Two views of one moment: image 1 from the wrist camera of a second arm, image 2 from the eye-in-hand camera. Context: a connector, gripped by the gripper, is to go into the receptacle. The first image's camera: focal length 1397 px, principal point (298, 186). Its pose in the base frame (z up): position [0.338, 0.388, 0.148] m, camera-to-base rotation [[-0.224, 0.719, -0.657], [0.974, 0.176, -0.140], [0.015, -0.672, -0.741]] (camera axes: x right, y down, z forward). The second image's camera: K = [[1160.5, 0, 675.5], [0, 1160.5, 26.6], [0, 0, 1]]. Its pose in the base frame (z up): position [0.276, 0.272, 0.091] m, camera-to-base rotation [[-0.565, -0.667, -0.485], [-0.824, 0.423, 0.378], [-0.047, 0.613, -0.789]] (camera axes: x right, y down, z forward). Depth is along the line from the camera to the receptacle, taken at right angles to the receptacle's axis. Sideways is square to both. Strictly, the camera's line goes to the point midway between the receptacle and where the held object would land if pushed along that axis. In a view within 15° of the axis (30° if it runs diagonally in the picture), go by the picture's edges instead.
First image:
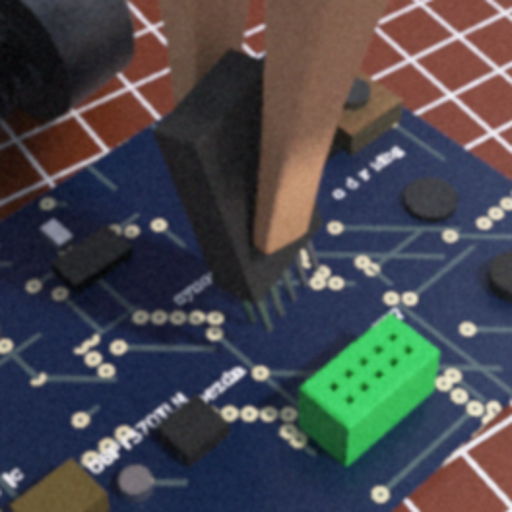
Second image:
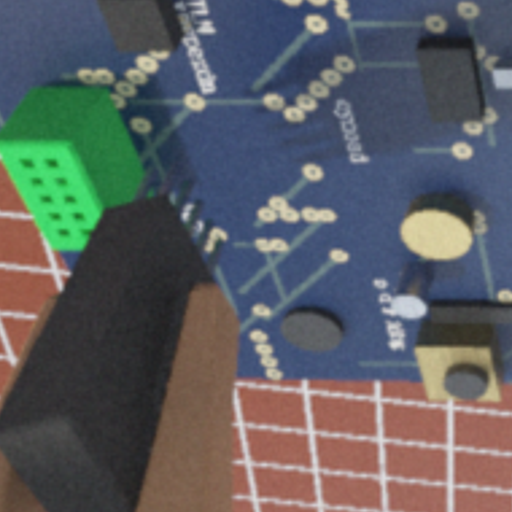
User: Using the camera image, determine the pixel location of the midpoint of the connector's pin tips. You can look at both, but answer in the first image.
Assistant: (284, 295)
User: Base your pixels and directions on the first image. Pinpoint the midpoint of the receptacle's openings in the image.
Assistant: (370, 367)
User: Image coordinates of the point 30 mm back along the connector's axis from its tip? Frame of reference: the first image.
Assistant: (224, 125)
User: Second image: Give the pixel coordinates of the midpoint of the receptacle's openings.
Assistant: (58, 199)
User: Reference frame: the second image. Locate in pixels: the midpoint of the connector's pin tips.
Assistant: (187, 205)
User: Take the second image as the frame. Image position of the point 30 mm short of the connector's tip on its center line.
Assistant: (91, 440)
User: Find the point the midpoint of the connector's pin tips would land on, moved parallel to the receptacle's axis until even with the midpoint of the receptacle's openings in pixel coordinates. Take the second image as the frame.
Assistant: (191, 197)
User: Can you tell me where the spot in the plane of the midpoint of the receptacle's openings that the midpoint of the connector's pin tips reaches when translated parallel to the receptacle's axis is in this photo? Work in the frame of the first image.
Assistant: (284, 301)
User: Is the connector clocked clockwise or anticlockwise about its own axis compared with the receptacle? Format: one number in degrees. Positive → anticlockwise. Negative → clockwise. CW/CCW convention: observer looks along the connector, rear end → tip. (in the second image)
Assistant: 10
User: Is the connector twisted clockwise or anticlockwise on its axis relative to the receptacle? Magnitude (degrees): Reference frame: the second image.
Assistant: Anticlockwise, 10 deg
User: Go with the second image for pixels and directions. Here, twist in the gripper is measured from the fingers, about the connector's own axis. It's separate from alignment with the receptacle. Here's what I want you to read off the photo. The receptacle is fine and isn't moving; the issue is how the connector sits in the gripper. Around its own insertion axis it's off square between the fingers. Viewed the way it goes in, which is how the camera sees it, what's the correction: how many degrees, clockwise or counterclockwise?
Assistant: 10 degrees clockwise
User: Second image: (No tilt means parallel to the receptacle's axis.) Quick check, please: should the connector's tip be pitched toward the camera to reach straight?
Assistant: Yes
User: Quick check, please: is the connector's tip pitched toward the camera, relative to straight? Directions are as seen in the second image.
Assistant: No
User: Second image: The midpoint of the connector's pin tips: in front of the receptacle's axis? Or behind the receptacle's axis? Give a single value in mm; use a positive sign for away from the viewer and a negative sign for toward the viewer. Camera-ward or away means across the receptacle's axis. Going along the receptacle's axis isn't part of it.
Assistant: -8.9
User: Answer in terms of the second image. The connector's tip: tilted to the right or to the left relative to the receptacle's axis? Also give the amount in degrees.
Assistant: Left, 2 deg
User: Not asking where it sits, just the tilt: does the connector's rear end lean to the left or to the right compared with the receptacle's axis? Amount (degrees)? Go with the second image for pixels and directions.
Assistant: Right, 2 deg
